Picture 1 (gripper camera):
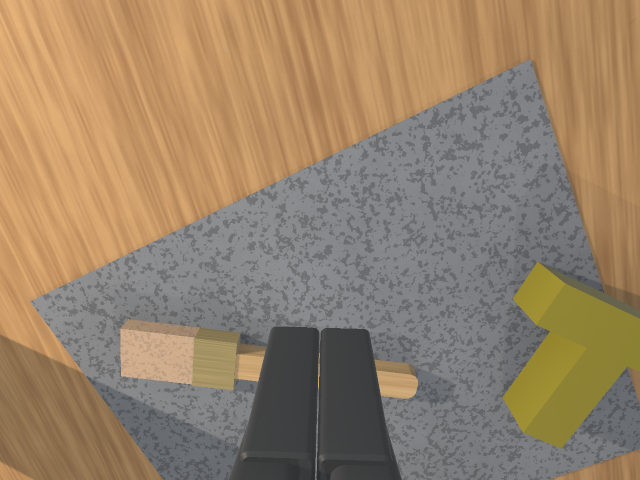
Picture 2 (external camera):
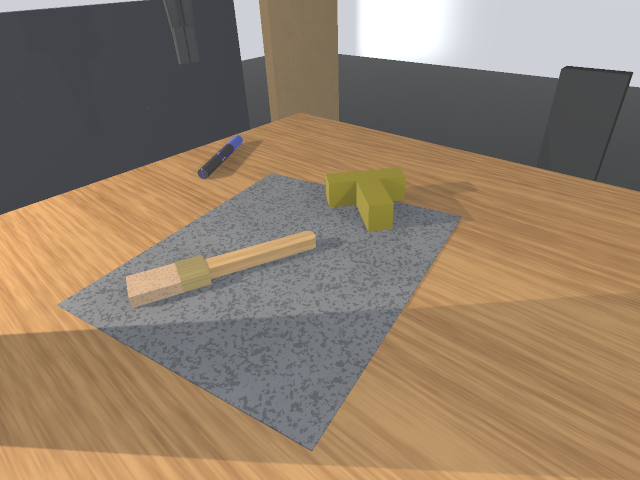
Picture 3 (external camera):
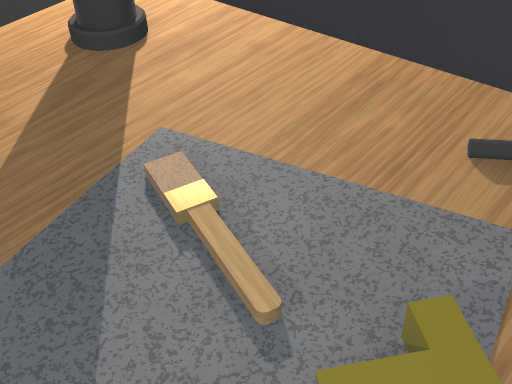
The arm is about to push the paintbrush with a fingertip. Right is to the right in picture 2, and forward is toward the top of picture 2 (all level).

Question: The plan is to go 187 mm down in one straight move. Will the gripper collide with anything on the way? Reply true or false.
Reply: true
